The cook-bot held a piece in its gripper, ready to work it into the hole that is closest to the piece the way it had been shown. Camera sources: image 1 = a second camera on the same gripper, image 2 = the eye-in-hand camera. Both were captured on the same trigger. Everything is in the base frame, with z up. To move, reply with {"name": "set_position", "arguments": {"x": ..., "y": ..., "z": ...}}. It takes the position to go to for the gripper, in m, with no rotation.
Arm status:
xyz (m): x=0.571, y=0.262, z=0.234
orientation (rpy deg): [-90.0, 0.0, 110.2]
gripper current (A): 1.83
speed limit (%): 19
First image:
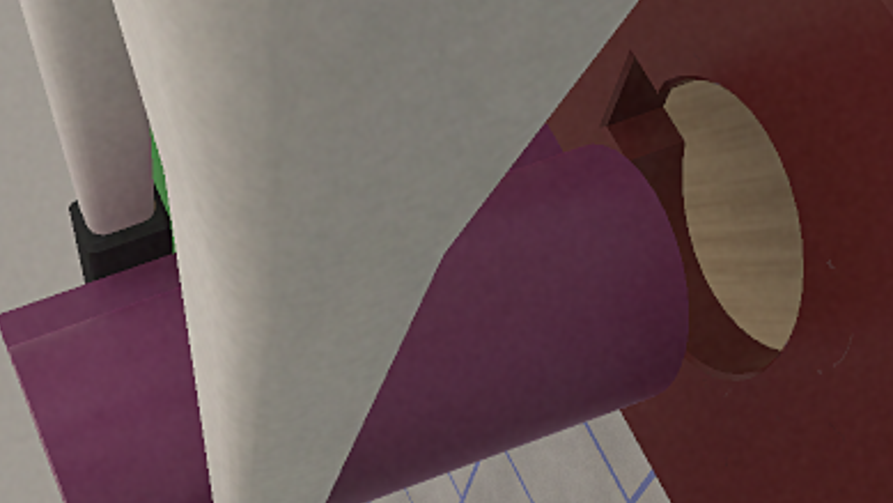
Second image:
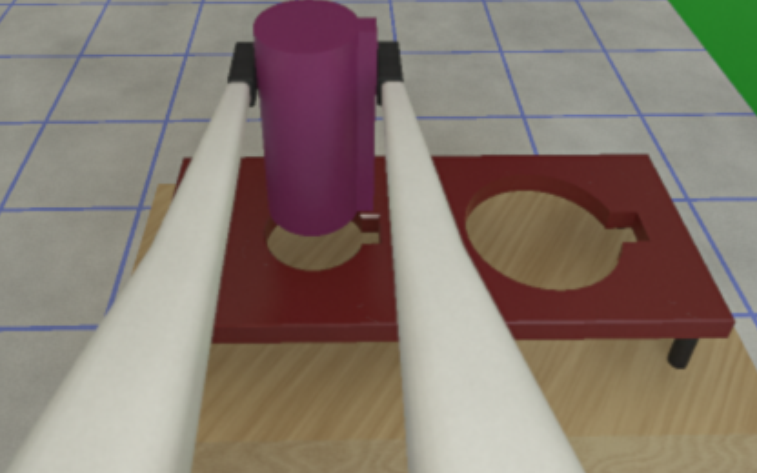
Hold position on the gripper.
{"name": "set_position", "arguments": {"x": 0.571, "y": 0.262, "z": 0.234}}
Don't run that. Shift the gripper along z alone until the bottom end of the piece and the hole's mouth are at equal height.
{"name": "set_position", "arguments": {"x": 0.571, "y": 0.262, "z": 0.226}}
